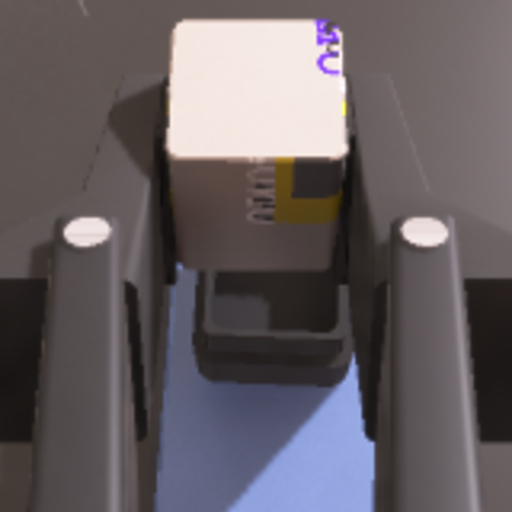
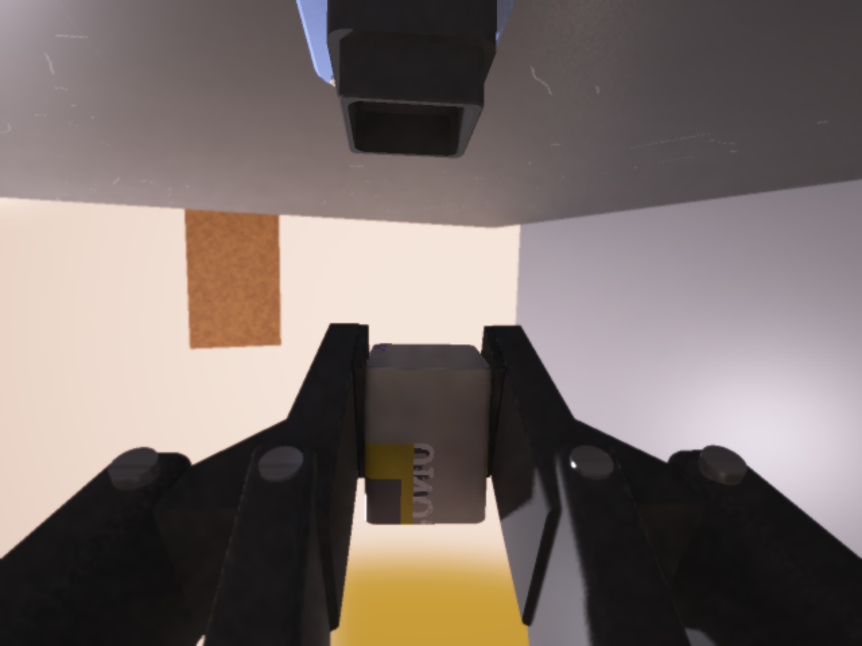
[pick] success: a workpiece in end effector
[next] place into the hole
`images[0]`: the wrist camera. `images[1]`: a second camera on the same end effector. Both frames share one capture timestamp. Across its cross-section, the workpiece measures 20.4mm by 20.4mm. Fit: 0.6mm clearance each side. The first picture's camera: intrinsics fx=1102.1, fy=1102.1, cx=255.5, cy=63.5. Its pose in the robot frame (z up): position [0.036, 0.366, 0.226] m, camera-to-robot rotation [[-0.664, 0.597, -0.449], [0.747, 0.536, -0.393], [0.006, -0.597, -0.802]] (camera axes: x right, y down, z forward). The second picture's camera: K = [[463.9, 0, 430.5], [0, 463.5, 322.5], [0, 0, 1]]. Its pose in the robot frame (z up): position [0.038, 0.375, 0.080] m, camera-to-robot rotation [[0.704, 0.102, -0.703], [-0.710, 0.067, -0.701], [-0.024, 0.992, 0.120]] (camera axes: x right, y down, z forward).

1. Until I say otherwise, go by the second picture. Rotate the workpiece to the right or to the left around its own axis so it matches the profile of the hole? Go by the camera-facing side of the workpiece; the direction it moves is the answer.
Right
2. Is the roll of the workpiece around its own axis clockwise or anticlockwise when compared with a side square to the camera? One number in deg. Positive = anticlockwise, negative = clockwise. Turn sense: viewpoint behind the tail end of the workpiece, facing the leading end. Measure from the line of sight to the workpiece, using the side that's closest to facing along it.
-2.8
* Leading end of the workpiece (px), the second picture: [426, 354]
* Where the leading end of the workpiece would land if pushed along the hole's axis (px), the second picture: [428, 121]
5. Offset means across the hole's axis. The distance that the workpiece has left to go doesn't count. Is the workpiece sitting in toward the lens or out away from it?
in
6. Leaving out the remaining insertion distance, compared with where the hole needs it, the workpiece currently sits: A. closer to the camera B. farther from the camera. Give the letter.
A
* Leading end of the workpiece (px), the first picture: [255, 203]
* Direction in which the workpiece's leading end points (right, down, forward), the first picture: [0.00, 0.62, 0.79]
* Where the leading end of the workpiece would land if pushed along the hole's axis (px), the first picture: [255, 293]
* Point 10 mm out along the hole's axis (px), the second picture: [408, 184]
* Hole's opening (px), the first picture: [276, 267]
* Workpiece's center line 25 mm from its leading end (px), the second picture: [423, 486]
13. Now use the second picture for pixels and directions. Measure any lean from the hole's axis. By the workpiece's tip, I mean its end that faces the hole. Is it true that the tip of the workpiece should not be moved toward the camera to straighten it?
Yes
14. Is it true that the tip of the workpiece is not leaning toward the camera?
No
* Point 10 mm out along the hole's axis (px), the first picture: [277, 248]
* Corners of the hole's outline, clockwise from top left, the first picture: [216, 206], [339, 210], [339, 333], [209, 328]
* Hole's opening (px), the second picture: [409, 132]
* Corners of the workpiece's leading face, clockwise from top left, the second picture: [372, 343], [474, 344], [493, 368], [363, 367]
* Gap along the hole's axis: 42 mm
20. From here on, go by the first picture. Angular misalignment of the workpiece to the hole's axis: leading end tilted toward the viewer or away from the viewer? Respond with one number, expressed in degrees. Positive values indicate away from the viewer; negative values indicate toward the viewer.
-9.6
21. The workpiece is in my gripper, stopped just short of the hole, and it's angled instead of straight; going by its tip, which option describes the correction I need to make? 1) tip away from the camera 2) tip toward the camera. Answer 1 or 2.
1
